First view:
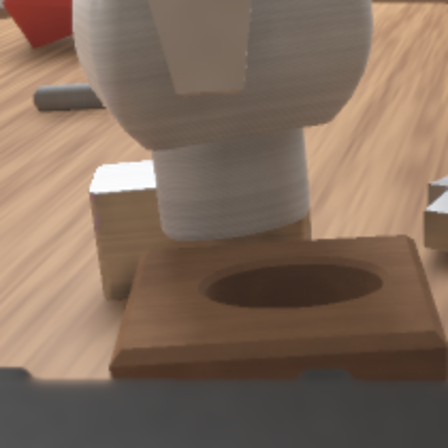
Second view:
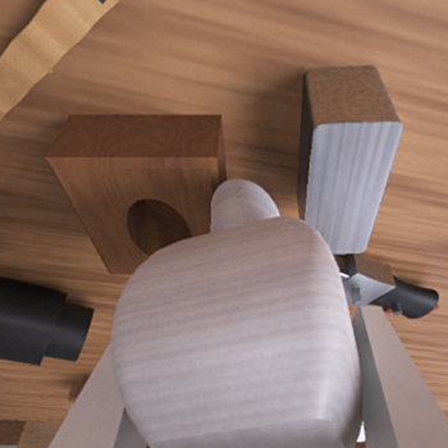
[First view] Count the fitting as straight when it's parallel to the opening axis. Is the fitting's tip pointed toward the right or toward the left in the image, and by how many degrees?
Toward the right, 2°
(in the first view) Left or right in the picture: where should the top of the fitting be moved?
Right
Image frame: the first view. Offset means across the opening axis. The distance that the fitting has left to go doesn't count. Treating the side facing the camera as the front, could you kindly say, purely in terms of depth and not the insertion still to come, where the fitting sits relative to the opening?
Behind it
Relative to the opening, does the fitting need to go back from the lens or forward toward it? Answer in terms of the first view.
Forward toward the lens, 25 mm.
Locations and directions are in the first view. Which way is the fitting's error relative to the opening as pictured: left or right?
Left
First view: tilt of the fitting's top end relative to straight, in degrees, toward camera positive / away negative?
-4°
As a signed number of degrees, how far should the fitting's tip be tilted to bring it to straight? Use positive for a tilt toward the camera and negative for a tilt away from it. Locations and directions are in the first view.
-4°
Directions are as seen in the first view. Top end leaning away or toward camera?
away
